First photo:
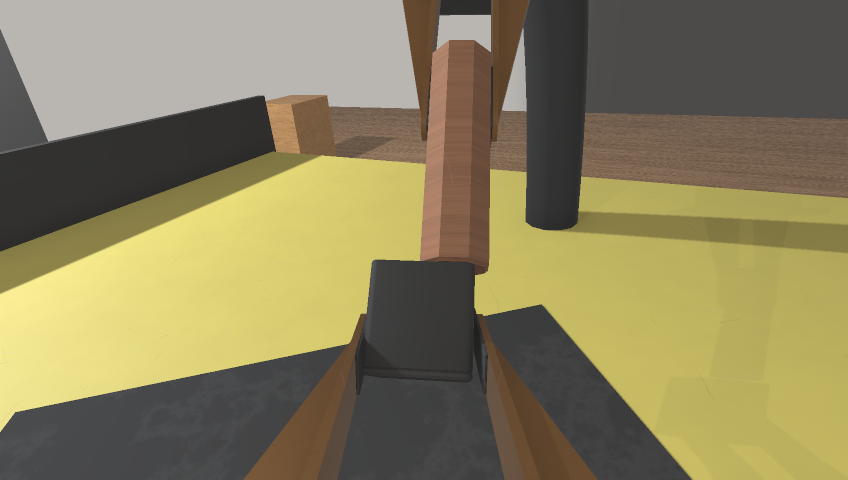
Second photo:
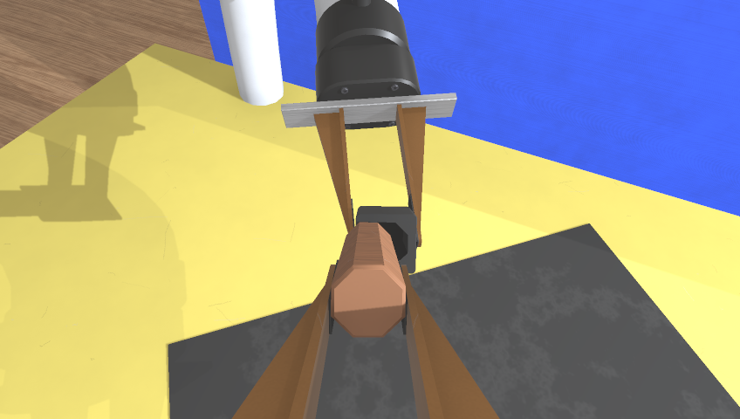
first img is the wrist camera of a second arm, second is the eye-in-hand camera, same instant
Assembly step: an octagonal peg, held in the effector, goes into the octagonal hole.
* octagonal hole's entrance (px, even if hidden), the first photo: (426, 273)
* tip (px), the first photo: (454, 269)
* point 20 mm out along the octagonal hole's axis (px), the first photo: (429, 220)
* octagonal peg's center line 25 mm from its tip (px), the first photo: (456, 203)
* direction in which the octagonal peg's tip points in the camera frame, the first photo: [-0.05, 0.95, -0.32]
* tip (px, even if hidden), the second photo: (368, 243)
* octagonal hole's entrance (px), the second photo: (386, 244)
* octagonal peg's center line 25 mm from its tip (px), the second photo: (368, 254)
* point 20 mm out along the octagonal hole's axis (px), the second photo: (387, 252)
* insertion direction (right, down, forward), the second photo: [-0.02, -0.11, 0.99]
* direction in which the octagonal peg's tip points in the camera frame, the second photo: [-0.02, -0.10, 0.99]
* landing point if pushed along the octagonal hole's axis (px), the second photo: (368, 242)
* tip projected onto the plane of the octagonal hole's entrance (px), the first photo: (454, 274)
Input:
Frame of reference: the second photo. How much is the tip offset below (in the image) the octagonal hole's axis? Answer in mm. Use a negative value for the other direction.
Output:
-0.6
